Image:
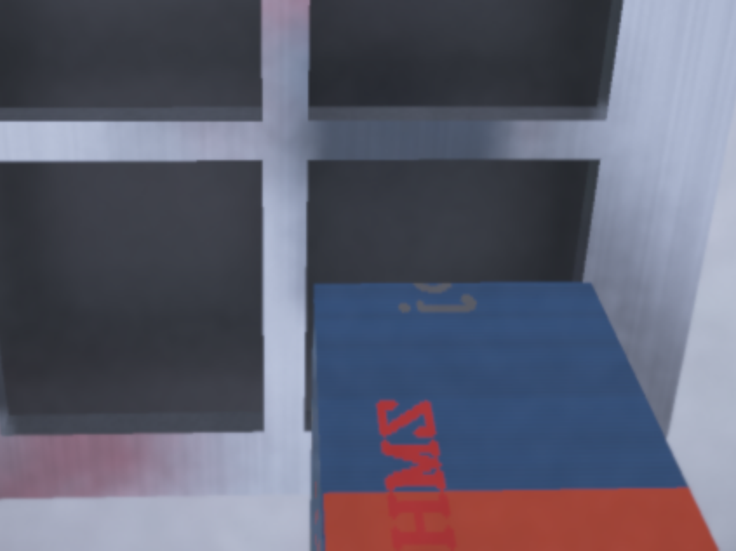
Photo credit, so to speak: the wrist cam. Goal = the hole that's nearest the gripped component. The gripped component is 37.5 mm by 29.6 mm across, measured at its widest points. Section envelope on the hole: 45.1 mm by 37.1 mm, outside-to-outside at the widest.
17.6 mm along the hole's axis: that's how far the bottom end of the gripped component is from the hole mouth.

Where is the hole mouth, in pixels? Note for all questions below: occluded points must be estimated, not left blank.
(443, 303)

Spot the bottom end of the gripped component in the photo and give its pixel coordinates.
(441, 416)

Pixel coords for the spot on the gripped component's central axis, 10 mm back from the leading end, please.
(458, 503)

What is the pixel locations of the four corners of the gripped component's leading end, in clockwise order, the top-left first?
(313, 283), (590, 281), (552, 531), (309, 535)

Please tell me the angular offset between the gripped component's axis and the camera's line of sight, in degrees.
50

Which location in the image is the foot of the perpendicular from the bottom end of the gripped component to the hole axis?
(470, 419)

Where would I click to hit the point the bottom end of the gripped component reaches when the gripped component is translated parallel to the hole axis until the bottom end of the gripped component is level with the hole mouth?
(418, 300)

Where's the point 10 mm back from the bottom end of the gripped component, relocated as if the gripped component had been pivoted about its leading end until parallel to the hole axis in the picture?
(458, 502)

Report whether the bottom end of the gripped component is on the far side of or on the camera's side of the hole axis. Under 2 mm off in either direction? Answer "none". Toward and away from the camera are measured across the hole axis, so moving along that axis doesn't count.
none

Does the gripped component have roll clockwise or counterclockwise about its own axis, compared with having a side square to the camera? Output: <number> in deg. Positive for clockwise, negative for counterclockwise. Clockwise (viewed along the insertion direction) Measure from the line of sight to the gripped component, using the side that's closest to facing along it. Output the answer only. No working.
+12
